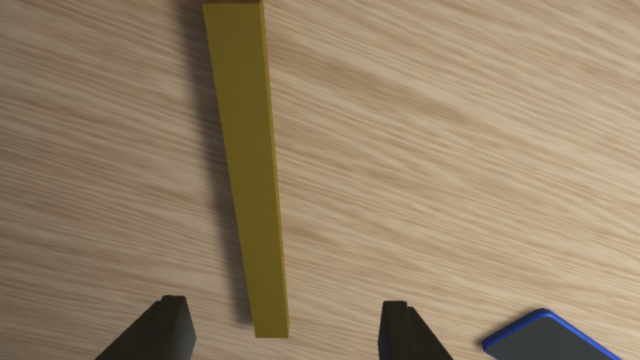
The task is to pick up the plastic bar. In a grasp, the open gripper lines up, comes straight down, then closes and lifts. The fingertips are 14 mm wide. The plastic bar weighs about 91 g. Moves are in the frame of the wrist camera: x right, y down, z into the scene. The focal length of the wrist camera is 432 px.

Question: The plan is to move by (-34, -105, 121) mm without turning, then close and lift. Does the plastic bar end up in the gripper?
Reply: Yes.

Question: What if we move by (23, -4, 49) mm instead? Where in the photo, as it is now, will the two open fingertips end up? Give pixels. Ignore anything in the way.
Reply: (297, 261) and (426, 264)

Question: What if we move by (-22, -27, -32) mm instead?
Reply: (10, 218) and (277, 224)

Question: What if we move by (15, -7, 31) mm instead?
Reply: (268, 265) and (414, 268)
